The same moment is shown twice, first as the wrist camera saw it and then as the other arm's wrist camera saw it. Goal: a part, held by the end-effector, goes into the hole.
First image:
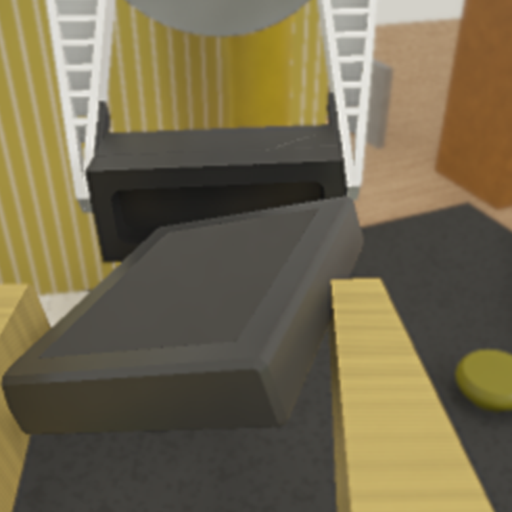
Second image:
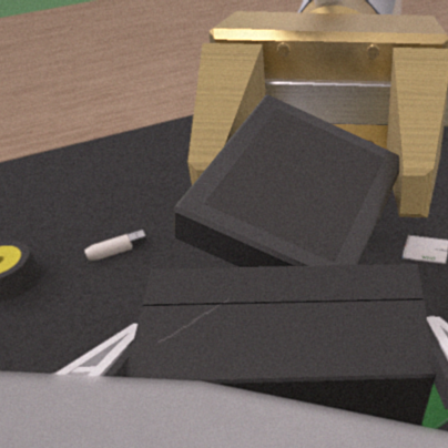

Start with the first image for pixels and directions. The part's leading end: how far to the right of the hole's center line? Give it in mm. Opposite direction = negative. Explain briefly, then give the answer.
Leading end at [256, 235], hole at [220, 213]
Gap along the axis ≈ 12.1 mm
Pushed straight in, it lands at [255, 211]
Its miss has a component of 34.9 px right
Scale that way ≈ 4.55 px/mm
Offset = 34.9 / 4.55 = 7.7 mm
Answer: 7.7

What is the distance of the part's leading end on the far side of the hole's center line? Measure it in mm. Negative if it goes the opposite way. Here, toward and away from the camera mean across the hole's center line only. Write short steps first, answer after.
The first image: leading end at [256, 235], hole at [220, 213]
The second image: leading end at [257, 262], hole at [289, 300]
Let g be the gap along the axis, d the offset away from the first image's camera, and s the offset to the right in the first image
s ≈ 7.7 mm
In the first image it looks 4.0 mm out along the axis: 0.4 g + 0.91 d - 0.06 s = 4.0
In the second image it looks 8.7 mm out along the axis: 0.76 g - 0.64 d - 0.1 s = 8.7
Solving: g = 12.1 mm, d = -0.4 mm
Answer: -0.4

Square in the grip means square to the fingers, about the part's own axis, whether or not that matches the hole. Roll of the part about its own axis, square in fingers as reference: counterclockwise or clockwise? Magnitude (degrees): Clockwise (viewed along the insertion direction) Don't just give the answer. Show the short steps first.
Across its leading end, its midline runs from [250, 215] to [263, 255]
Square in the fingers, that would run from [255, 214] to [257, 255]
So it's rolled about 16° counterclockwise
Answer: 16° counterclockwise

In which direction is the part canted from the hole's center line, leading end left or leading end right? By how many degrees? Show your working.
Leading end at [256, 235]
50 mm back along its center line: [141, 387]
If it were straight, that would be at [266, 392]
The difference has a component of 126.2 px left
At about 7.22 px/mm, that's 126.2 / 7.22 = 17.5 mm
Its back end leans asin(17.5 / 50) = 20° that way, so its leading end points right
Answer: 20° right

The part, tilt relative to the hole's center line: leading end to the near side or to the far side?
near side

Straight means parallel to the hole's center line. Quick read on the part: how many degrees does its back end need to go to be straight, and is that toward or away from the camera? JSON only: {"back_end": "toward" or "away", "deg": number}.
{"back_end": "toward", "deg": 2}

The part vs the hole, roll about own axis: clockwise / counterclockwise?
counterclockwise

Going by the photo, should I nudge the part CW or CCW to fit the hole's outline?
Nudge it 15° CW.
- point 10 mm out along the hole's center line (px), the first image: [219, 232]
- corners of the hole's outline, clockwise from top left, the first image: [109, 190], [324, 180], [324, 234], [118, 244]
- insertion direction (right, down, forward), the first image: [-0.09, -0.51, 0.86]
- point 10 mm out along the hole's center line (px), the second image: [290, 268]
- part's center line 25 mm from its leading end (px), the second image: [296, 198]
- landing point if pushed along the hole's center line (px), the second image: [254, 301]
